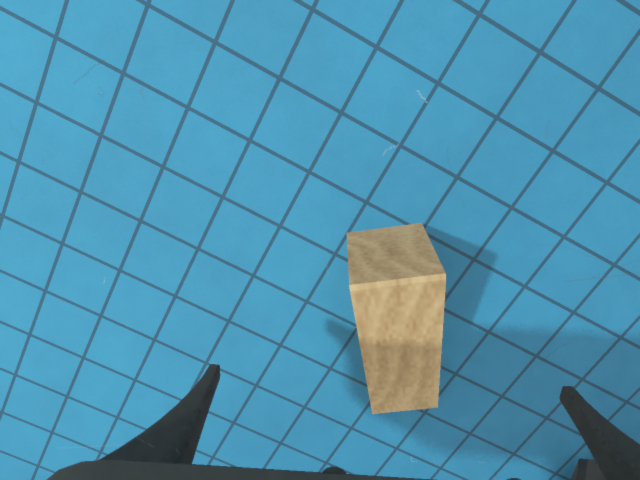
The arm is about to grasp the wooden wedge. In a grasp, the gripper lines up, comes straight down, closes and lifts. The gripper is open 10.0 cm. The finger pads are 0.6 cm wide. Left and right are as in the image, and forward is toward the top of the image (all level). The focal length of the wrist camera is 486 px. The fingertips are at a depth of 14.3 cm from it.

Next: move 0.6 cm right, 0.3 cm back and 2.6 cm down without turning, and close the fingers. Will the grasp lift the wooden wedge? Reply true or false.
false
